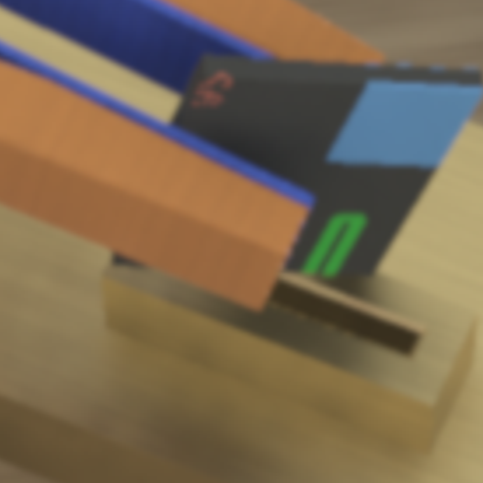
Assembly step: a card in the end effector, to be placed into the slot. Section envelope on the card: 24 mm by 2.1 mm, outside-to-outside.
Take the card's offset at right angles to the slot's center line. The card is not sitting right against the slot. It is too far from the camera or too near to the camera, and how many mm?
Too far from the camera, by 1.2 mm.
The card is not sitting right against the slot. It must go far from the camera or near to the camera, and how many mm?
Near to the camera, by 1.2 mm.
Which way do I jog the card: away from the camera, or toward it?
toward
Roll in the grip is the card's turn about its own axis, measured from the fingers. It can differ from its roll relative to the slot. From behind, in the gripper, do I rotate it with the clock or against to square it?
with
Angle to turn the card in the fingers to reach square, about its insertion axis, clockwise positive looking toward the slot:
+29°
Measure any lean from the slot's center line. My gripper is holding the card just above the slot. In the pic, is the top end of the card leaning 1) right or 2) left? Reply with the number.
1
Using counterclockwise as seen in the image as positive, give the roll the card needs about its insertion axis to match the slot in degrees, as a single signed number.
-30
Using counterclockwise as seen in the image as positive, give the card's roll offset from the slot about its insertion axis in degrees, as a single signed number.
30
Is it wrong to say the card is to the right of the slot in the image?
Yes
